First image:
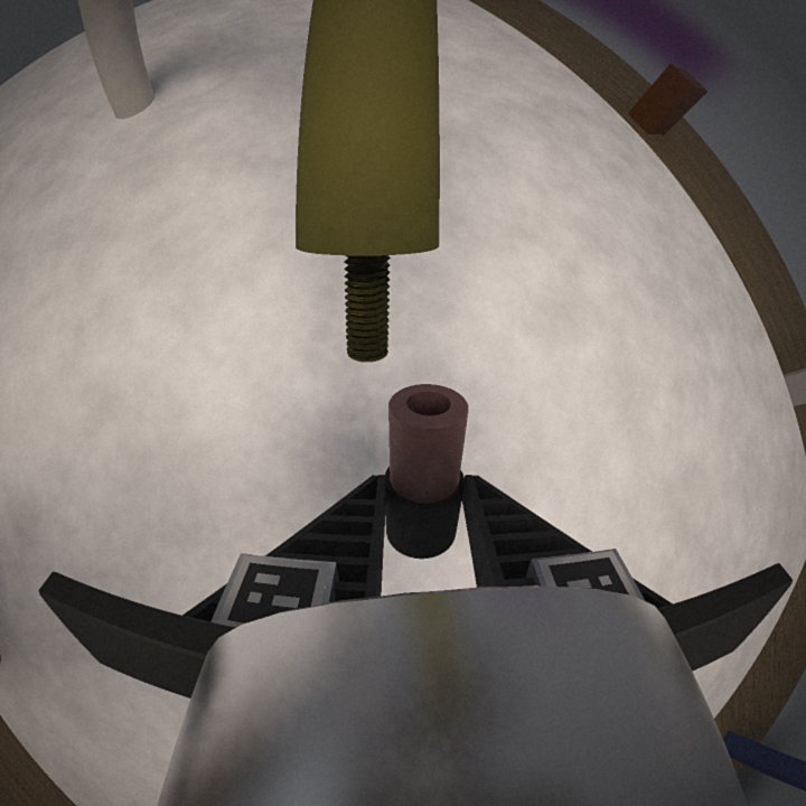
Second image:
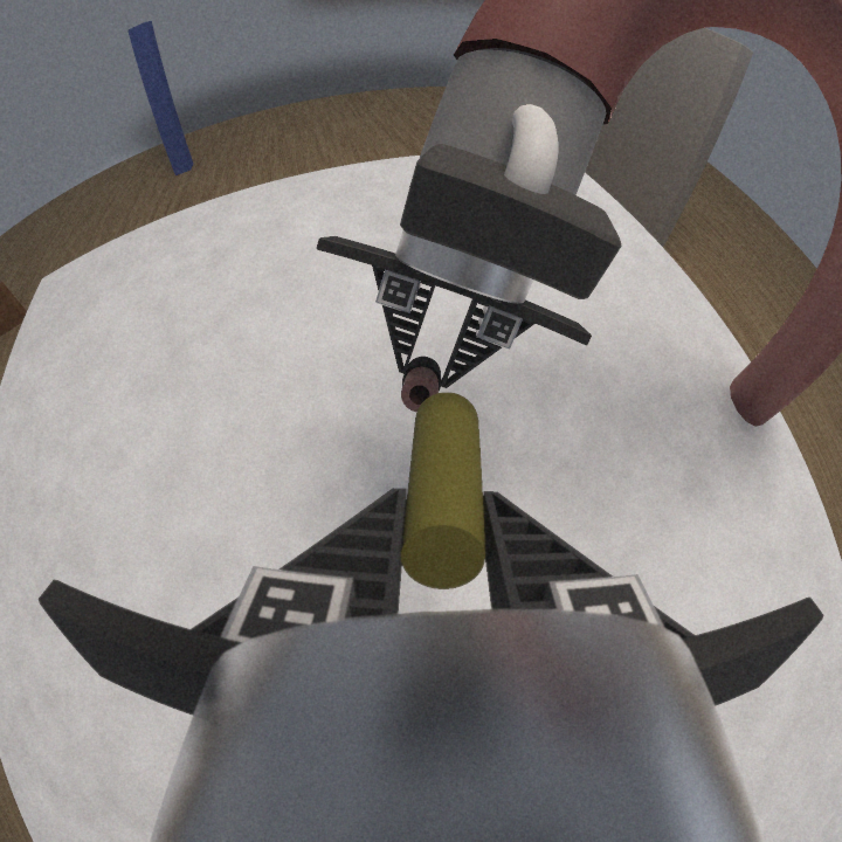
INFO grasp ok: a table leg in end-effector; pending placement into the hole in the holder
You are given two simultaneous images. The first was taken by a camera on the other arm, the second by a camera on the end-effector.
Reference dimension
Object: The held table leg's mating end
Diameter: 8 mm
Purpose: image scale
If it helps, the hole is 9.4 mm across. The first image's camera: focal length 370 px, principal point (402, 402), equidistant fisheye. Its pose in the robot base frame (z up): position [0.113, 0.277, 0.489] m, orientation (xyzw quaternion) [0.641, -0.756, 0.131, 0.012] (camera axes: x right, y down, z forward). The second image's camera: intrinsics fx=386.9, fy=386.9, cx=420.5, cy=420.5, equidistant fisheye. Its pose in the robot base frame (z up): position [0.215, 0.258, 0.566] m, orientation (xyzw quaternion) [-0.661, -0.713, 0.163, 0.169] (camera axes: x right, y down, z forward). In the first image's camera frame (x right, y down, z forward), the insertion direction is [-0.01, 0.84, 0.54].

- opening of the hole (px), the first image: (428, 403)
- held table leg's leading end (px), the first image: (367, 353)
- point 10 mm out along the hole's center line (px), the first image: (430, 360)
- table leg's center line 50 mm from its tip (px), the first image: (371, 75)
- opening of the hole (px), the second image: (419, 395)
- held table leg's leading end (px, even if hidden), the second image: (447, 406)
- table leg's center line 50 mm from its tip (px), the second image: (446, 454)
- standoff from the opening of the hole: 12.8 mm
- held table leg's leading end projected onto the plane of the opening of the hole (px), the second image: (446, 398)
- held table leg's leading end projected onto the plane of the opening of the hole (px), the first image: (370, 409)

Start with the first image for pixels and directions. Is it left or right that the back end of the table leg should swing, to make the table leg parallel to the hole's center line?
left

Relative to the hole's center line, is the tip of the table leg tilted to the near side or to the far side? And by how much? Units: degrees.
far side, 0.6°

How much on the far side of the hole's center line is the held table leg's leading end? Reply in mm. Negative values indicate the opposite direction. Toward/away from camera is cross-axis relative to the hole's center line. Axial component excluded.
-2.6

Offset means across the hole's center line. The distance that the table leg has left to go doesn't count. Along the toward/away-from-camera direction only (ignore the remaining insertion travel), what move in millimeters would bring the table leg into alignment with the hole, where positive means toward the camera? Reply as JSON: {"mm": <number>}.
{"mm": -2.6}

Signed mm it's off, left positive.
12.2 mm
